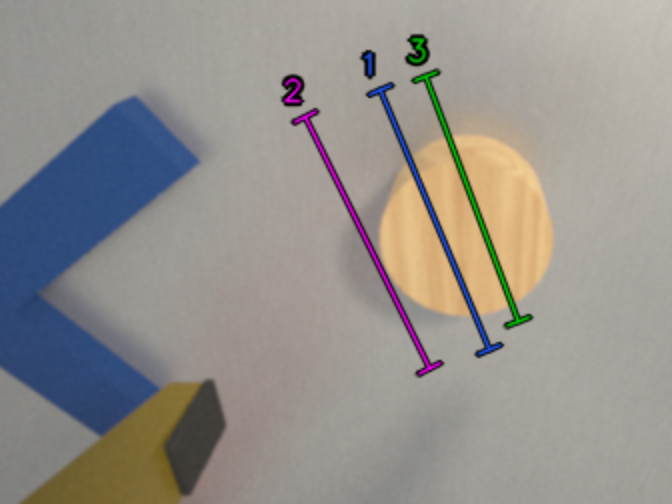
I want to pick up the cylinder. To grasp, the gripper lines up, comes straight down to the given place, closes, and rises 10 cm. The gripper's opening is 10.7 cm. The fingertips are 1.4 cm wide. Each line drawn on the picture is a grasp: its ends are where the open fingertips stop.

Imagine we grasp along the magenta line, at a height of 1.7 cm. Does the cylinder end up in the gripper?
No
